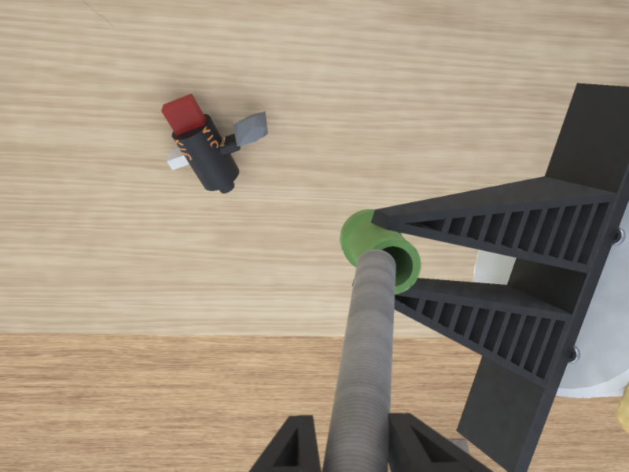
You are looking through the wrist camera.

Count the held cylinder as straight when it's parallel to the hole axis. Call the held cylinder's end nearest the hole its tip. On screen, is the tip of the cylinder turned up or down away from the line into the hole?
up
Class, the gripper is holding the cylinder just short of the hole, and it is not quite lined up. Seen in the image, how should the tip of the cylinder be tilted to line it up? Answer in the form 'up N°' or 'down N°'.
down 16°
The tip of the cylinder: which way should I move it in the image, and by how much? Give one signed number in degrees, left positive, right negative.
12°
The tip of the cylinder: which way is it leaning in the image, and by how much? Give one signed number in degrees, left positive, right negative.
-12°
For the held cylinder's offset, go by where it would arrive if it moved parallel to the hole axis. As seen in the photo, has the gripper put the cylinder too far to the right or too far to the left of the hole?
It has put it too far to the left.
